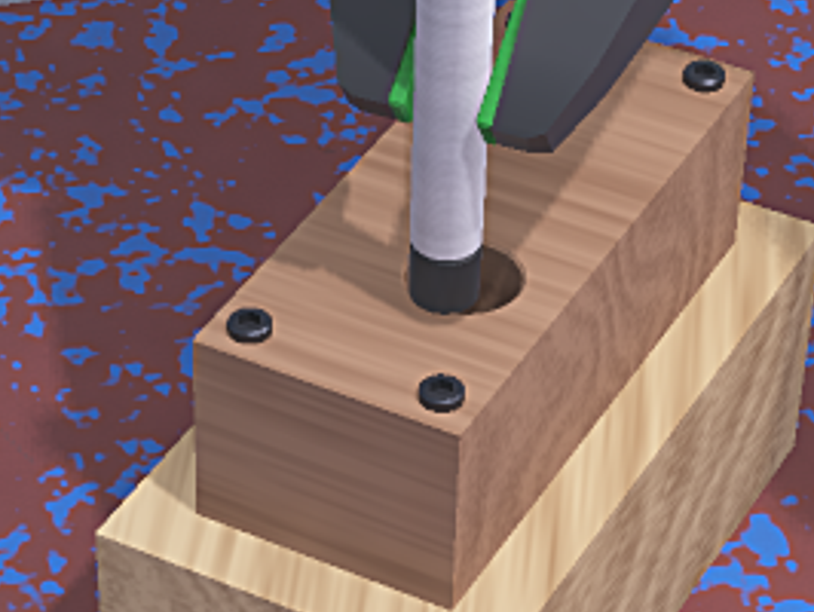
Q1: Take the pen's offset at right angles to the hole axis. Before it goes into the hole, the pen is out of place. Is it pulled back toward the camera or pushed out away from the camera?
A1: Pulled back

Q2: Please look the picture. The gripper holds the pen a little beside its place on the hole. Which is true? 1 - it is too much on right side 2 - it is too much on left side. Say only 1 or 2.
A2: 2

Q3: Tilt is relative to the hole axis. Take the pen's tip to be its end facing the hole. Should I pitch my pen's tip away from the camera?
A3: No.
